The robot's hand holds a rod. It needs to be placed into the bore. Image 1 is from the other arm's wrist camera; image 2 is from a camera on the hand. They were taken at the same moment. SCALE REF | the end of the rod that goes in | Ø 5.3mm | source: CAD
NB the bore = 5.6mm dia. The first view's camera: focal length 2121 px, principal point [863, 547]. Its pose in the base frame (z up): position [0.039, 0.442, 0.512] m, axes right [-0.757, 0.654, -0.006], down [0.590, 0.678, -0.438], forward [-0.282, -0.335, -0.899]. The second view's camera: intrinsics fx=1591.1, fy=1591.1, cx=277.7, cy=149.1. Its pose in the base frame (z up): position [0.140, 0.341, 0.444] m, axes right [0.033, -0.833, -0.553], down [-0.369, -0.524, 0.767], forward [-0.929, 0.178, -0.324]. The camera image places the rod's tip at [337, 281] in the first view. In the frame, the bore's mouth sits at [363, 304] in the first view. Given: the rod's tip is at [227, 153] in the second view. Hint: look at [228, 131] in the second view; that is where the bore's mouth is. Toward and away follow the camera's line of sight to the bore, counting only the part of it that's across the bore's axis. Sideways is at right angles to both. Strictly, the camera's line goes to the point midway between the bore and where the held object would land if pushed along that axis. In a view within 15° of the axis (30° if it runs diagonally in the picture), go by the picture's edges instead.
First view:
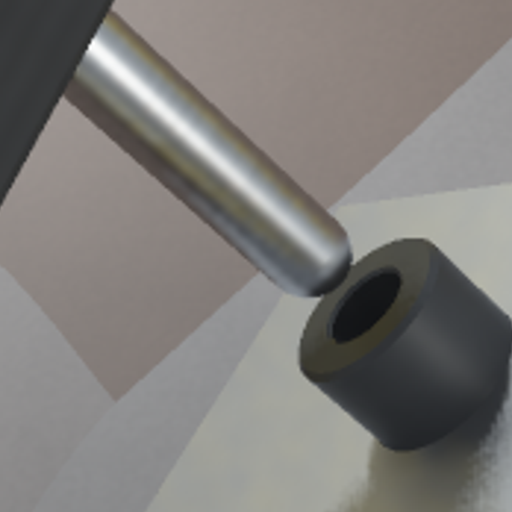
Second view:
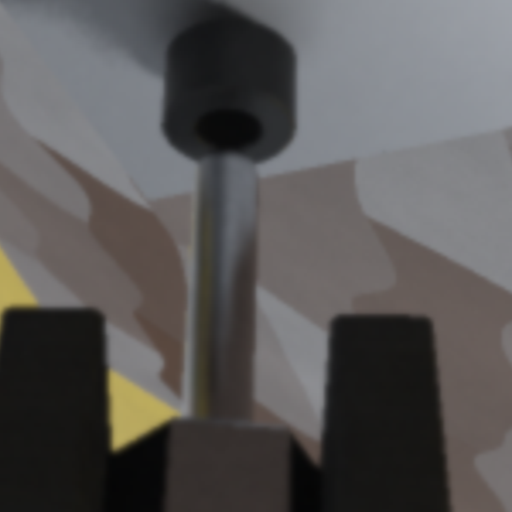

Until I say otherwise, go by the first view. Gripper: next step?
It's lined up and straight, so slide it straight in.
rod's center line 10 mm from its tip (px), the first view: [216, 171]
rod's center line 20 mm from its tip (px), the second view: [219, 366]
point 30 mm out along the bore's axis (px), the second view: [216, 460]
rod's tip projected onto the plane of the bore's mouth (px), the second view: [228, 130]
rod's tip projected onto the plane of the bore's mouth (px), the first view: [363, 305]
